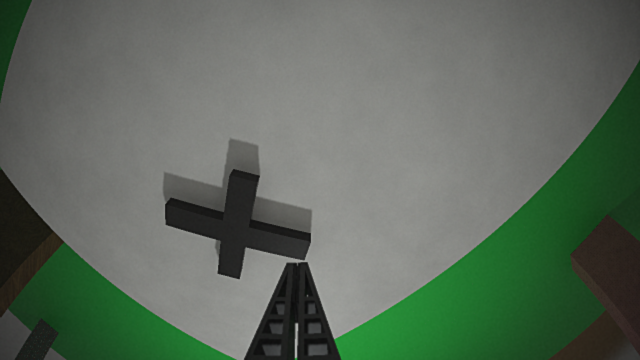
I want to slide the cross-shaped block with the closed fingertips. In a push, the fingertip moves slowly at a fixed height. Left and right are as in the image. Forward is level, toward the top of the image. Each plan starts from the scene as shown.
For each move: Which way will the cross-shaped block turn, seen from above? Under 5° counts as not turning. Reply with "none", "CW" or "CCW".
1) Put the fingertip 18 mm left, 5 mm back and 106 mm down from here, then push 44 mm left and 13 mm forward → CCW
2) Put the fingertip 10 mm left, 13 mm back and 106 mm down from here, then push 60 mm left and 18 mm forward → CCW
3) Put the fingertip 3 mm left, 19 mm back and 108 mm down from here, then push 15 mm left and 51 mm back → CW
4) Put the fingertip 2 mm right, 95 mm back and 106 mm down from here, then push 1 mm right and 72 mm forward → CCW
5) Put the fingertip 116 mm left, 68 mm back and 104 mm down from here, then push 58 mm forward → CW
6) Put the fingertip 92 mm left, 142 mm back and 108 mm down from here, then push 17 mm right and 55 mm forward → none
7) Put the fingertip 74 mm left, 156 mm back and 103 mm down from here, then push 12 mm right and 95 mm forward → none
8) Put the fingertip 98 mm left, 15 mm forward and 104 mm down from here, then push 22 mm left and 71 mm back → CCW
